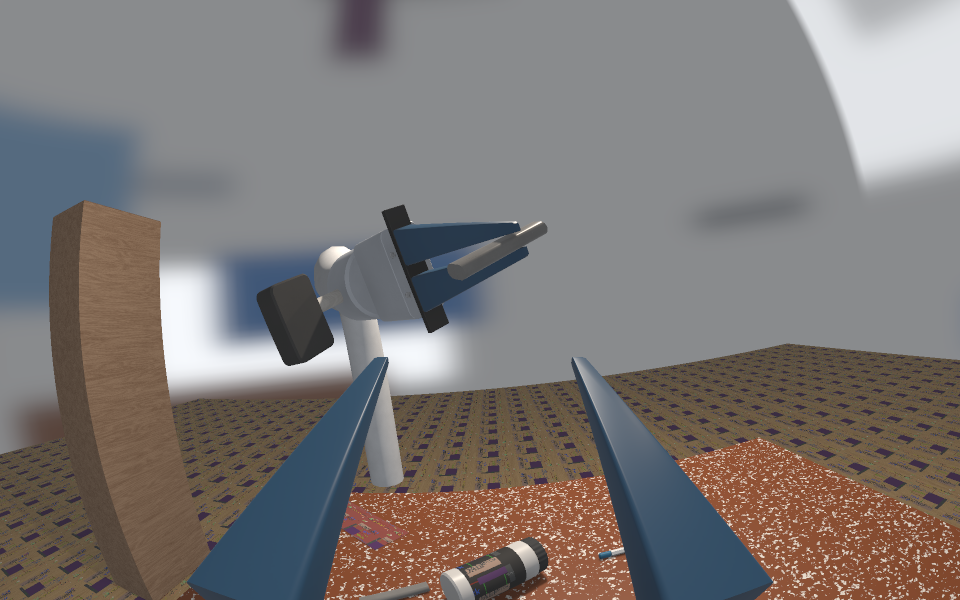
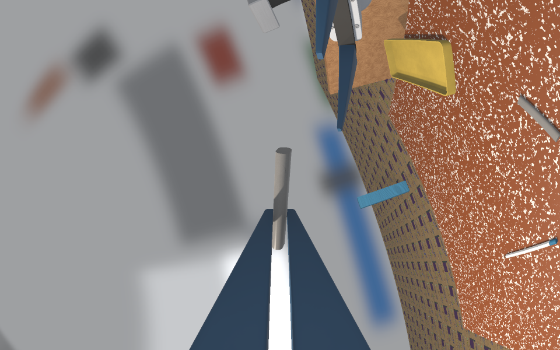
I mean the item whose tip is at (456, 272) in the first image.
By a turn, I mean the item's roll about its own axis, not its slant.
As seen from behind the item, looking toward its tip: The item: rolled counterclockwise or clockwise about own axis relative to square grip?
counterclockwise

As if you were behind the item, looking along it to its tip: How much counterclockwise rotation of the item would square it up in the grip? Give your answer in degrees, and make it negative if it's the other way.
-16

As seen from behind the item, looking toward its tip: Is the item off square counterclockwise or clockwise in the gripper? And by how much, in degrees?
16° counterclockwise
